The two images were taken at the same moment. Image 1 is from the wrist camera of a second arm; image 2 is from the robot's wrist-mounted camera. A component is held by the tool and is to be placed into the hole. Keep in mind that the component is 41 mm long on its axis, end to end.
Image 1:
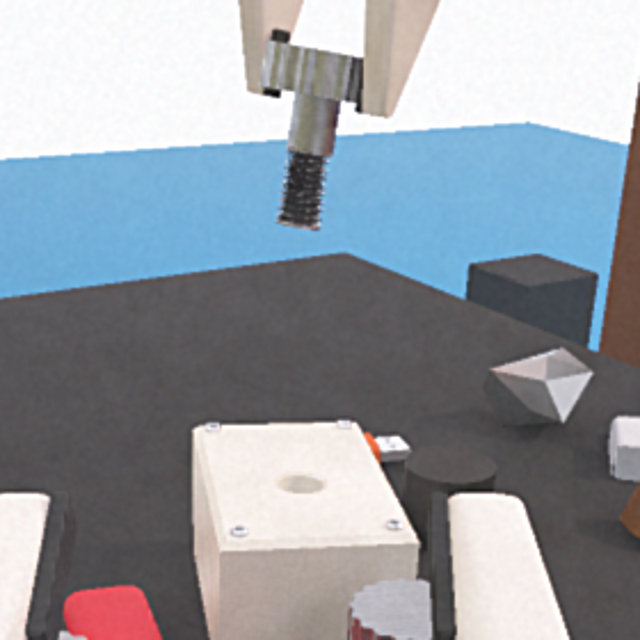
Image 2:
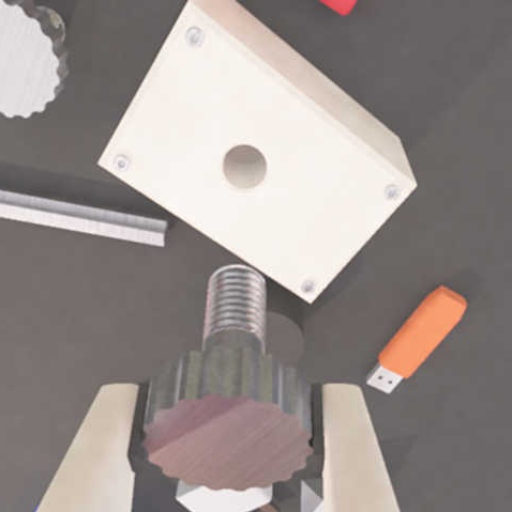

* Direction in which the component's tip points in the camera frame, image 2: [0.00, -0.79, 0.61]
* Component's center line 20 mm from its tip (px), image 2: (233, 356)
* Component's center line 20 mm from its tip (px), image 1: (310, 143)
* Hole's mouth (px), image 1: (301, 482)
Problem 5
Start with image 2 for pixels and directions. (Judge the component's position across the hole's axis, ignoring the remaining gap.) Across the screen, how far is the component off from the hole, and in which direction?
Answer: 1.6 mm to the right
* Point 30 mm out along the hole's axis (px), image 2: (239, 213)
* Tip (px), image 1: (297, 226)
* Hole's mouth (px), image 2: (244, 168)
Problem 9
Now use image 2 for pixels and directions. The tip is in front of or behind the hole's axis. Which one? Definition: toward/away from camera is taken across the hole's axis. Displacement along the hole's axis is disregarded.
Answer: In front
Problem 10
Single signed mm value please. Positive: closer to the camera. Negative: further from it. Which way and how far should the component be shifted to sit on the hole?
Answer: -2.8
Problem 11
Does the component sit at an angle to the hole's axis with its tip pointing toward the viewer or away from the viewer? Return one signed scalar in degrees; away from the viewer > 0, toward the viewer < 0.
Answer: -11
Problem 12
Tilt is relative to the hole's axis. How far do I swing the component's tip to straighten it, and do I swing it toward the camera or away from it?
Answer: 11°, away from the camera
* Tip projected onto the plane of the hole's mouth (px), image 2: (251, 159)
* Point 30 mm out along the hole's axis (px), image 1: (304, 379)
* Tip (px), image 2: (237, 284)
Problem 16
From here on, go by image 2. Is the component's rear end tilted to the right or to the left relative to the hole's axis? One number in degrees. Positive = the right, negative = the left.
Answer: +2
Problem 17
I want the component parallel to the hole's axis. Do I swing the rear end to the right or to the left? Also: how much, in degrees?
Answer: 2 degrees left
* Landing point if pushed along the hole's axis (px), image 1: (289, 482)
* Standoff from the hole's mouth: 70.1 mm
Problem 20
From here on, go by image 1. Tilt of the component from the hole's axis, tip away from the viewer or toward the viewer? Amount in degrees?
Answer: 8 degrees toward
